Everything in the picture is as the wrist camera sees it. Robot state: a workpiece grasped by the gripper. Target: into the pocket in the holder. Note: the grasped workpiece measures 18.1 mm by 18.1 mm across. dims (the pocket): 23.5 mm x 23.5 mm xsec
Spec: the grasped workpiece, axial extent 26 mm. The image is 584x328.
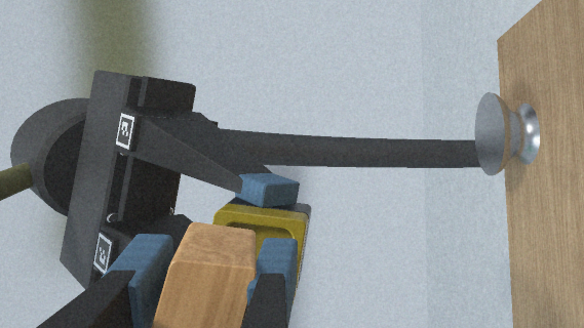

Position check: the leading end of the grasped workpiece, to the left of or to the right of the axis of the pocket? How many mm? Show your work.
Leading end at [215, 257], pocket at [253, 260]
Gap along the axis ≈ 20.8 mm
Pushed straight in, it lands at [236, 233]
Its miss has a component of 17.3 px to the left
Scale that way ≈ 3.09 px/mm
Offset = 17.3 / 3.09 = 5.6 mm
Final answer: left, 5.6 mm

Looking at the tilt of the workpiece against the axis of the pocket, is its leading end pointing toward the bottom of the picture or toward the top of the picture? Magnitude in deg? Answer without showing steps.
up, 2 degrees

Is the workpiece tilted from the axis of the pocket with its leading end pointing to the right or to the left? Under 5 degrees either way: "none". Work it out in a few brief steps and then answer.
Leading end at [215, 257]
20 mm back along its center line: [207, 291]
If it were straight, that would be at [186, 290]
The difference has a component of 20.4 px to the right
At about 4.55 px/mm, that's 20.4 / 4.55 = 4.5 mm
Its back end leans asin(4.5 / 20) = 13° that way, so its leading end points to the left
Final answer: left

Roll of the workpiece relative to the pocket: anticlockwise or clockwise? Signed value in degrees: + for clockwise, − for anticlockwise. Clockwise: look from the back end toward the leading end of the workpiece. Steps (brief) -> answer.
Across its leading end, its midline runs from [180, 253] to [248, 260]
Matched to the pocket, that would run from [180, 256] to [249, 257]
So it's rolled about 6° clockwise
Final answer: 6

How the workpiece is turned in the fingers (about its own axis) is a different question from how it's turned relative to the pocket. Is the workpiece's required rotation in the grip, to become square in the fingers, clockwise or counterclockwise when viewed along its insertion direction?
Counterclockwise

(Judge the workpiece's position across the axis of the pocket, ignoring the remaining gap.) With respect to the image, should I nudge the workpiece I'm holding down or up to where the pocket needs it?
down

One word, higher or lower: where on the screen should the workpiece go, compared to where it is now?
lower
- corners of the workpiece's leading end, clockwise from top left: [190, 220], [257, 230], [240, 291], [171, 285]
